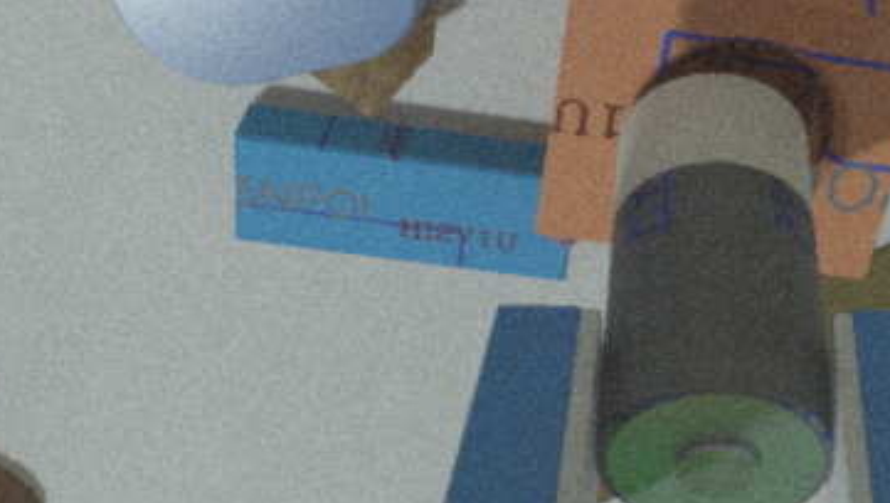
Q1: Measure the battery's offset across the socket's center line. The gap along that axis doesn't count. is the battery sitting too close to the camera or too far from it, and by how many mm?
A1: too far from the camera, 2 mm
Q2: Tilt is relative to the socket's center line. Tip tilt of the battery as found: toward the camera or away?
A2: As found, the tip is tilted 5.6° toward the camera.
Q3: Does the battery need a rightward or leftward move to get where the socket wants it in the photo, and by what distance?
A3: Rightward, 4 mm
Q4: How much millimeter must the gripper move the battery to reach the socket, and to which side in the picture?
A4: 4 mm to the right
